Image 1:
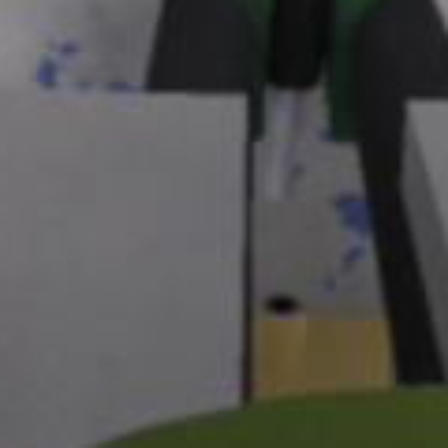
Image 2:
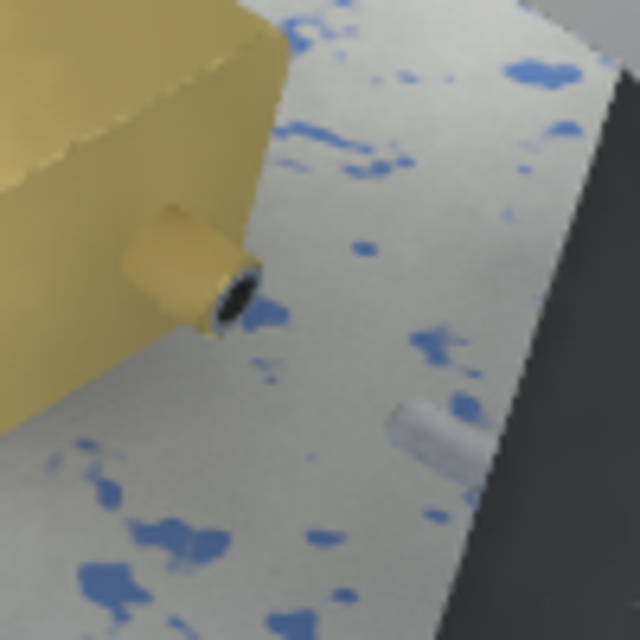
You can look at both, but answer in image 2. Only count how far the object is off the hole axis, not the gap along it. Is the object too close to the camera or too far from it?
Too far
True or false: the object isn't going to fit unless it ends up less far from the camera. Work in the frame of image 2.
True
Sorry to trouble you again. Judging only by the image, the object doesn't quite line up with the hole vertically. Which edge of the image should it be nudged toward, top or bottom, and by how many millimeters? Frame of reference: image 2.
Top, 0.8 mm
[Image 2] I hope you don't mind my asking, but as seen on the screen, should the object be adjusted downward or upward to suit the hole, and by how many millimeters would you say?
Upward, 0.8 mm
